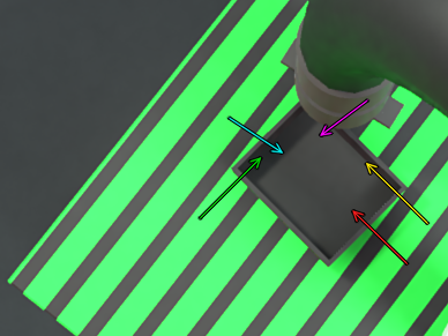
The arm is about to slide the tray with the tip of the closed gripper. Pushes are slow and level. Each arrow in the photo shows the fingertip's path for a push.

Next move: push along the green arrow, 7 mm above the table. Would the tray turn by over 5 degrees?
Yes.
